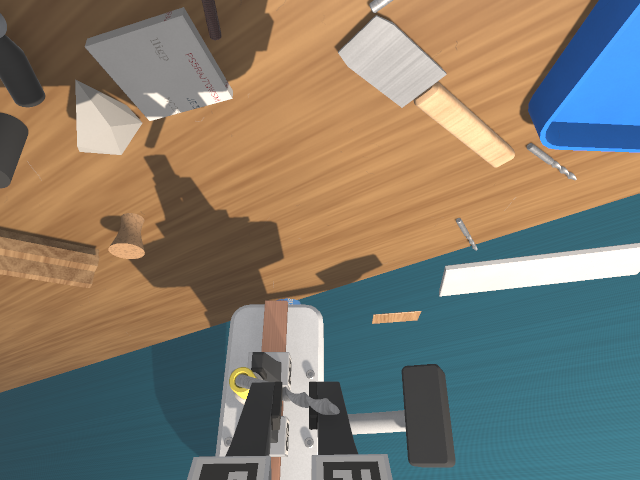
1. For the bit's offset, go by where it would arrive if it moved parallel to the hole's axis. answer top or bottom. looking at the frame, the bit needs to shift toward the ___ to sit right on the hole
top
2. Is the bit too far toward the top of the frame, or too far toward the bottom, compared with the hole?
Too far toward the bottom
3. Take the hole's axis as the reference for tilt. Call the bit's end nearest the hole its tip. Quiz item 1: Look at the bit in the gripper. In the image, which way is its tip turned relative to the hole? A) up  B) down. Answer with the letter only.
A
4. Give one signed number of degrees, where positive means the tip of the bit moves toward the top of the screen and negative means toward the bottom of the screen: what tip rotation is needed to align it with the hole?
-16
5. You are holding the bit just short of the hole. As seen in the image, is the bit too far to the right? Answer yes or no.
Yes
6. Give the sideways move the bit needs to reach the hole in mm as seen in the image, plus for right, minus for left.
-0.7 mm
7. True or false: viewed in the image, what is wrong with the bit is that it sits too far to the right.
True
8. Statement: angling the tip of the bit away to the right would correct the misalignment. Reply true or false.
true
